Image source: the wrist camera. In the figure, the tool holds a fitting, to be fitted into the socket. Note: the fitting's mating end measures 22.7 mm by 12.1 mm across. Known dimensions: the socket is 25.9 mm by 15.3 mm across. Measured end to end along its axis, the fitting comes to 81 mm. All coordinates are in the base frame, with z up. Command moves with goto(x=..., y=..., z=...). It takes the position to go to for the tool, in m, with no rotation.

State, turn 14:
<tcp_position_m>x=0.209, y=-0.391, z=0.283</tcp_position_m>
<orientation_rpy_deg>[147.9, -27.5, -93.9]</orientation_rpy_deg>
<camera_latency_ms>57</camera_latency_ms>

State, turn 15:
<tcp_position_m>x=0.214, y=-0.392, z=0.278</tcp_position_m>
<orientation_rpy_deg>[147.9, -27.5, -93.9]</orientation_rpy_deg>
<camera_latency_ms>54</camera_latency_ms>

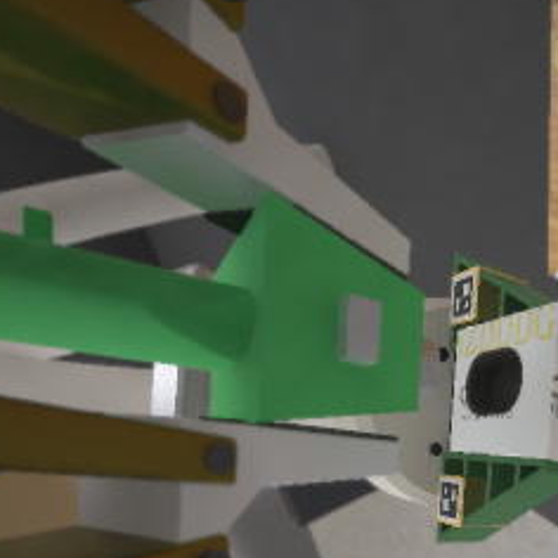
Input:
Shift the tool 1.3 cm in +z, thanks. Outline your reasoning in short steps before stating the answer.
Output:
Now at x=0.214, y=-0.392, z=0.278
Move by x=0.000, y=0.000, z=0.013
x: 0.214 + 0.000 = 0.214
y: -0.392 + 0.000 = -0.392
z: 0.278 + 0.013 = 0.291
=> goto(x=0.214, y=-0.392, z=0.291)
